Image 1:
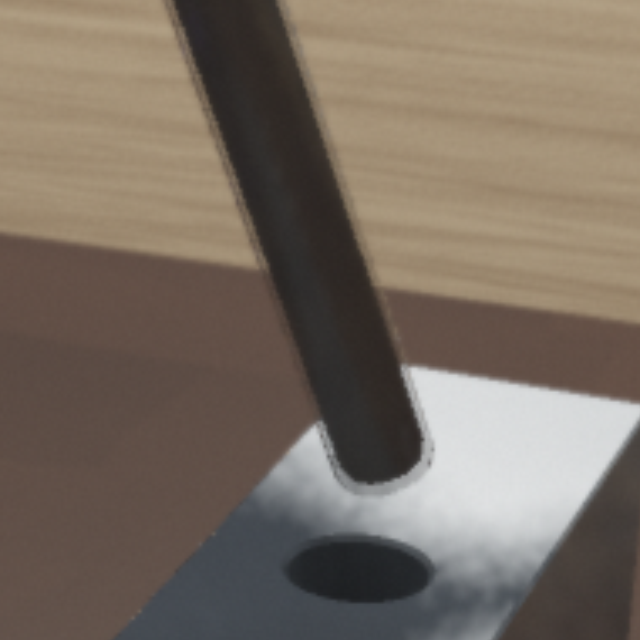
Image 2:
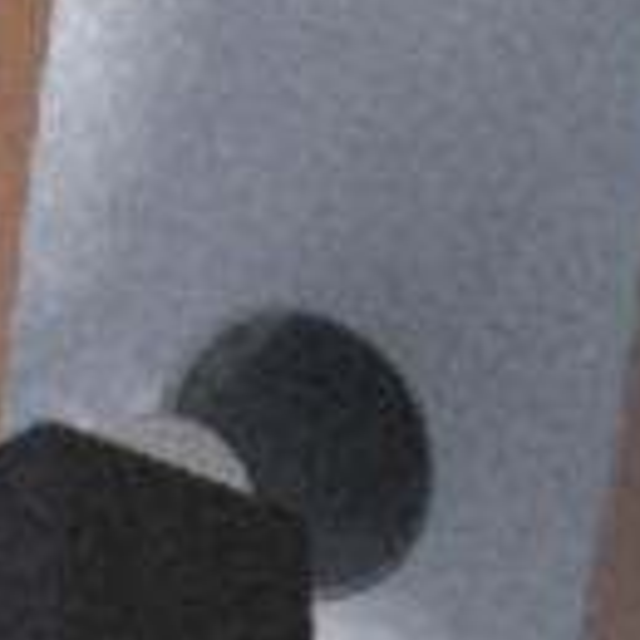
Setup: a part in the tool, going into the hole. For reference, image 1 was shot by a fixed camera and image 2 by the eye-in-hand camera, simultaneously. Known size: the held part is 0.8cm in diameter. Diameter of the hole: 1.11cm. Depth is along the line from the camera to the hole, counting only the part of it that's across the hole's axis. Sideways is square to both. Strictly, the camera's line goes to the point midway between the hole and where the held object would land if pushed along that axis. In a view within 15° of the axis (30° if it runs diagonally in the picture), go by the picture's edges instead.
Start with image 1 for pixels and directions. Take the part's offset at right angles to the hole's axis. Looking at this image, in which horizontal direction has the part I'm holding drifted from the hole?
To the right.
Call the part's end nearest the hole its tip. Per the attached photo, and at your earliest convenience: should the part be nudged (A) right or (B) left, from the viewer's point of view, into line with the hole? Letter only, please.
B
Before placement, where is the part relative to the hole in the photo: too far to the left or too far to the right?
It's too far to the right.
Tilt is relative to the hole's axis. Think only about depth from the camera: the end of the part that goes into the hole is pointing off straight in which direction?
Away from the camera
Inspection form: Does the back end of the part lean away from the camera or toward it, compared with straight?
The back end leans 10° toward the camera.
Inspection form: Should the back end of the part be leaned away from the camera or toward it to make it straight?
The back end should be leaned 10° away from the camera.
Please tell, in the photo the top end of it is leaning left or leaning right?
left
